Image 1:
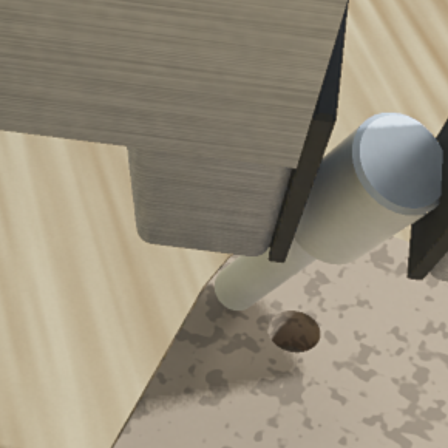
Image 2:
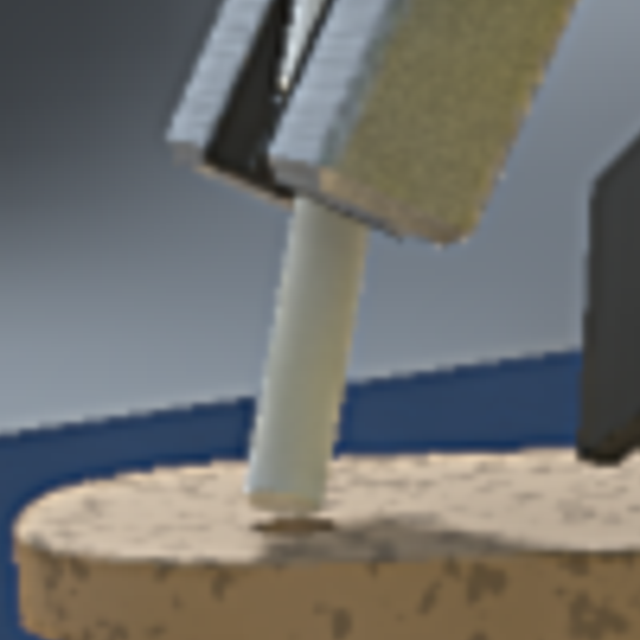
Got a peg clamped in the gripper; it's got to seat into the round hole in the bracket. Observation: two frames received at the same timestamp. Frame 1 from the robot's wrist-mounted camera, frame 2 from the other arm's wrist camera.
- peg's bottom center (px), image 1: (234, 289)
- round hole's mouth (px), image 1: (294, 331)
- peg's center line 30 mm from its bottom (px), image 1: (355, 198)
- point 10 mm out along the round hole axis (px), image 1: (306, 276)
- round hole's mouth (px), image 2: (295, 526)
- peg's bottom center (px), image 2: (282, 507)
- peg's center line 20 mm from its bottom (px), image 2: (330, 232)
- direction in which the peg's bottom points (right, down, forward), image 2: [-0.21, 0.94, -0.28]
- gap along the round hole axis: 2.8 mm
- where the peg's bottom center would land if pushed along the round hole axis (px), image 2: (284, 547)
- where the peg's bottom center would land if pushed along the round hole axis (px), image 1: (232, 304)
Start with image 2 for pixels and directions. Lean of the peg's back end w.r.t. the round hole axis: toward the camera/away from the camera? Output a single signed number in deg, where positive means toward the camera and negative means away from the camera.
-24
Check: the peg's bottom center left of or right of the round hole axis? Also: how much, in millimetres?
left, 0.8 mm
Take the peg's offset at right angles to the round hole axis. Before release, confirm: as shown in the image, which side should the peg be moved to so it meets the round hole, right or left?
Right
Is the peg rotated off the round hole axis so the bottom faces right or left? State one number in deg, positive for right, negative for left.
-12
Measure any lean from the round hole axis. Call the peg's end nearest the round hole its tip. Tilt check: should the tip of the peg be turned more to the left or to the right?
right
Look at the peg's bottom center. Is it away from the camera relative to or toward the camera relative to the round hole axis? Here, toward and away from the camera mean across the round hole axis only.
toward
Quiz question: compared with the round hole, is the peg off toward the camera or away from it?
Toward it
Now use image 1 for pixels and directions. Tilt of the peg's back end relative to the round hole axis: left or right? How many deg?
right, 21°
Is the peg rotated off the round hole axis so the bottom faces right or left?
left
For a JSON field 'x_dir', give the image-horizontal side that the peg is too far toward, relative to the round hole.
left
